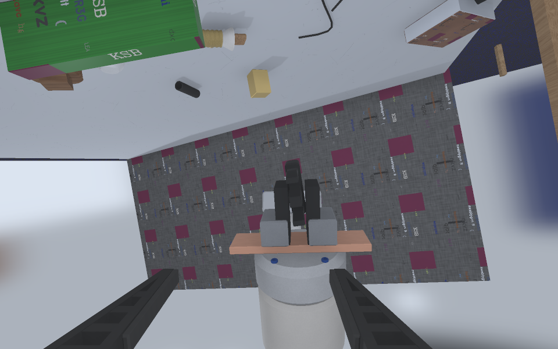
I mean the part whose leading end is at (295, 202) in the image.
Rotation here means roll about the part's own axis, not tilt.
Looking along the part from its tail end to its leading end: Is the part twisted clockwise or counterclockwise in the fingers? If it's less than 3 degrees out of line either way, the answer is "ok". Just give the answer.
Clockwise
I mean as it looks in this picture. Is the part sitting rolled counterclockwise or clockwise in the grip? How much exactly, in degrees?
6.2 degrees counterclockwise
